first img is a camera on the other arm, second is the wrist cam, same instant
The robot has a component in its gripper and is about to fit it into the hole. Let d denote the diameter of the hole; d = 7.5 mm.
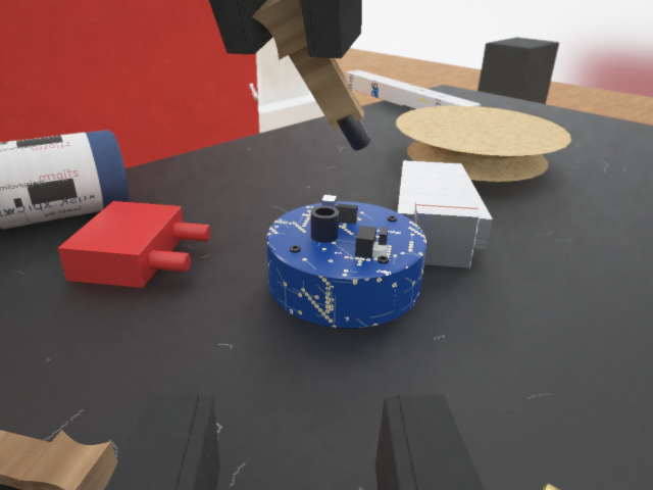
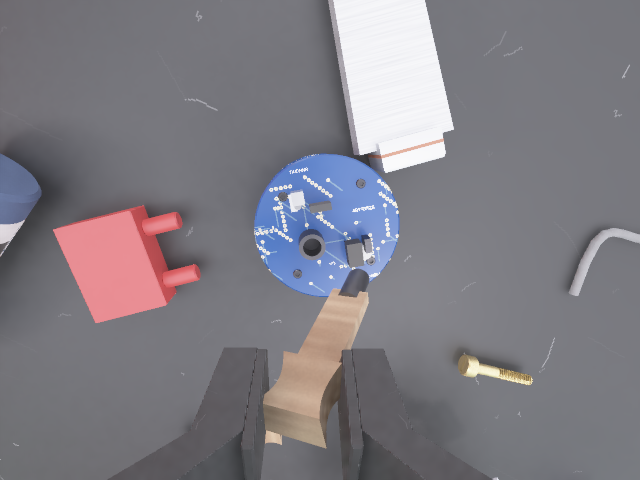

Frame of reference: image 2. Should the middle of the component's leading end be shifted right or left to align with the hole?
Left
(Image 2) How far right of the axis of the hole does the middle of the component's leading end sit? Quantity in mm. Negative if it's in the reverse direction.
12.4
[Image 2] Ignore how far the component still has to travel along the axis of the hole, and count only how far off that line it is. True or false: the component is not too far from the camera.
False
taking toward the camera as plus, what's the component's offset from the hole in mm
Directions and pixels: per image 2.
-7.0 mm
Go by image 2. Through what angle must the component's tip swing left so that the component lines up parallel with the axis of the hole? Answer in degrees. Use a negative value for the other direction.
30
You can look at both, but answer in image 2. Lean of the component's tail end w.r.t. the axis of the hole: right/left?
Left
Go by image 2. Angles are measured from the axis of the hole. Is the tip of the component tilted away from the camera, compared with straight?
No
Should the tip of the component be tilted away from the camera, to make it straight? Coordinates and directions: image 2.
Yes
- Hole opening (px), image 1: (324, 211)
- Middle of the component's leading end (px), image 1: (361, 144)
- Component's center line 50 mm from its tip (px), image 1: (284, 10)
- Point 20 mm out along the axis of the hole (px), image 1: (326, 162)
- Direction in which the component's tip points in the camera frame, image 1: [0.49, 0.68, 0.54]
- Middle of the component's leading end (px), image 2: (359, 277)
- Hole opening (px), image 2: (312, 247)
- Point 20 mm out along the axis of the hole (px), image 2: (315, 262)
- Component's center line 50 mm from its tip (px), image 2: (297, 409)
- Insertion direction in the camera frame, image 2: [-0.08, -0.26, 0.96]
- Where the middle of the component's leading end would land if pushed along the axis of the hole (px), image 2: (346, 252)
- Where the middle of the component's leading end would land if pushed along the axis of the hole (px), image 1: (357, 220)
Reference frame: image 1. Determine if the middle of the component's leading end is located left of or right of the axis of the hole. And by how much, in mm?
Right, 12.6 mm
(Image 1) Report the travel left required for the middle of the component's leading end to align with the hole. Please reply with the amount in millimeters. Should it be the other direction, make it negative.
12.6
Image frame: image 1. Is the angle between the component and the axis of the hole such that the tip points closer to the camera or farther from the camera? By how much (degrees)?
Farther, 10 degrees
